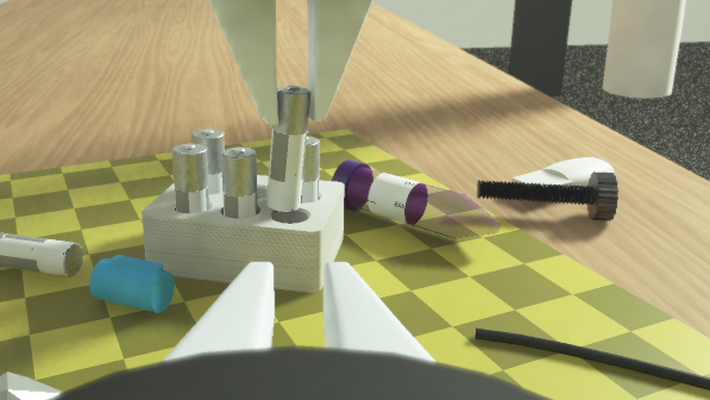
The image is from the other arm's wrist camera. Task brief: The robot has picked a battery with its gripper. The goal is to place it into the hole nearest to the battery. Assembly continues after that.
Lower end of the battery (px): (283, 205)
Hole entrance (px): (290, 215)
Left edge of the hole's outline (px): (272, 215)
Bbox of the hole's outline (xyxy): [272, 207, 308, 222]
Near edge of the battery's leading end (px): (283, 212)
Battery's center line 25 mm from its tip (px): (288, 149)
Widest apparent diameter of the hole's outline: 36 px
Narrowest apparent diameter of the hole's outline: 14 px
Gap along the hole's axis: 1.4 mm
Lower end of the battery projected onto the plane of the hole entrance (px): (283, 208)
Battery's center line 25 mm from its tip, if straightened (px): (282, 149)
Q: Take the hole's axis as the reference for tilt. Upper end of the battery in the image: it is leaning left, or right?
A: right
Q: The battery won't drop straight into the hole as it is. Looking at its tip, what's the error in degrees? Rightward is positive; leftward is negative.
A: -5°
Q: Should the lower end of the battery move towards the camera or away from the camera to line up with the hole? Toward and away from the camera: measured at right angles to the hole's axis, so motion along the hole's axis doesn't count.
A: Towards
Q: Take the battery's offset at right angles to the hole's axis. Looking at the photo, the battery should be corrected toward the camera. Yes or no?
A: Yes
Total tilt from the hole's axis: 5 deg
